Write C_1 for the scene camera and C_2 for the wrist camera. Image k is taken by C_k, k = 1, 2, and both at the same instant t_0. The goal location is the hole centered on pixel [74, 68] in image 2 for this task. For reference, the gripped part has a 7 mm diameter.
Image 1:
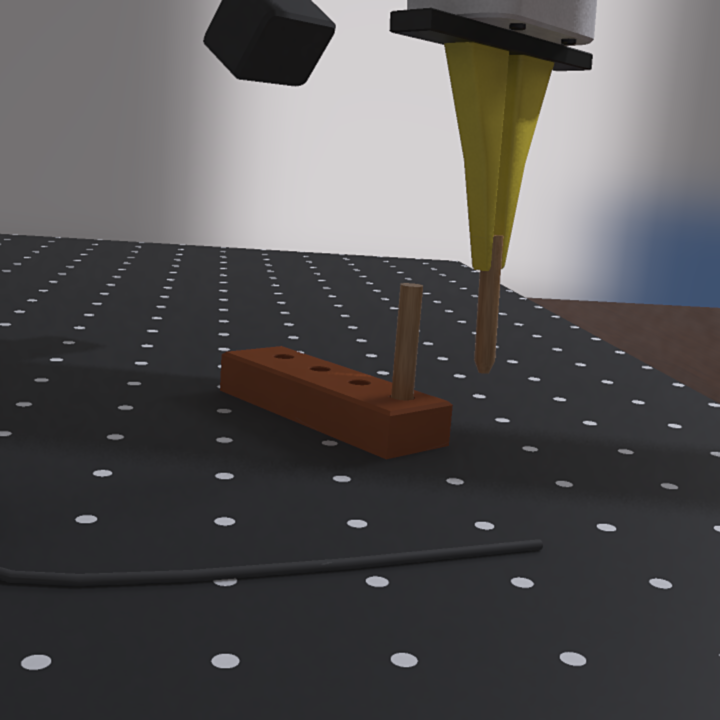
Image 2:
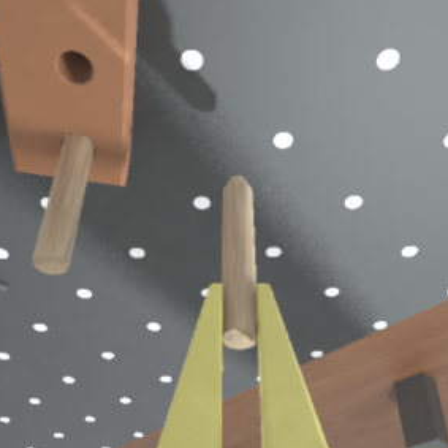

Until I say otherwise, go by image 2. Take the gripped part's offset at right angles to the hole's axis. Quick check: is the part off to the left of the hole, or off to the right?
It's off to the right.
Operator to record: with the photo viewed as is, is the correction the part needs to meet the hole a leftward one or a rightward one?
Leftward
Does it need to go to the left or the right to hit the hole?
left
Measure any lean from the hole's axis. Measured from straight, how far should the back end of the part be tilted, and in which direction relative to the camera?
2°, away from the camera
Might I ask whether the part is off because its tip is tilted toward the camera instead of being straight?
No
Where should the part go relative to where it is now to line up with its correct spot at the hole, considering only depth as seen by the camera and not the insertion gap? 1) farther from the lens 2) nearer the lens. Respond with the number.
2
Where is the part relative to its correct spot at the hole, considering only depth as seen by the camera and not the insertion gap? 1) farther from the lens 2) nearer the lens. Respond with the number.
1
